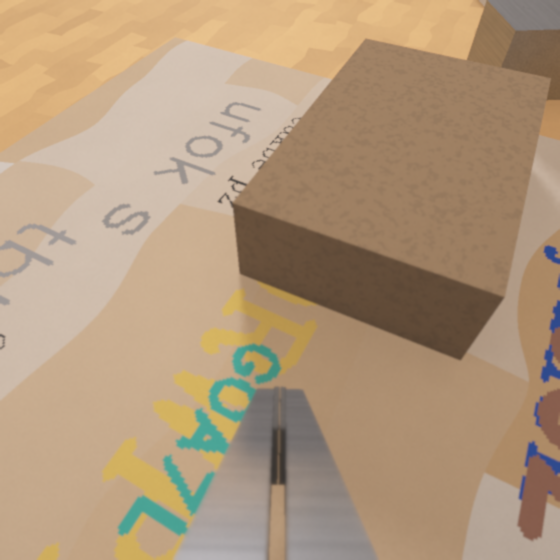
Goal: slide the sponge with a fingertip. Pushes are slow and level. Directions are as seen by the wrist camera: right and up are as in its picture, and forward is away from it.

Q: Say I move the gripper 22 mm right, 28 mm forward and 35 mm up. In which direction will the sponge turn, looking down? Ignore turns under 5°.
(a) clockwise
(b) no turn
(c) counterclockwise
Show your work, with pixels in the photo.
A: The push goes from [279, 411] to [358, 257].
In the photo, it goes mostly up.
The center of mass is at [404, 170].
The push's line passes through the center of mass.
Pushing up, through the center of mass, slides it with almost no turn.
Answer: b

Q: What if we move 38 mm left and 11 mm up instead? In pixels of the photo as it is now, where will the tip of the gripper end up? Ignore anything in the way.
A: [105, 363]

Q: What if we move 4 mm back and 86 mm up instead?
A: [279, 6]

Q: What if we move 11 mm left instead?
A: [229, 411]
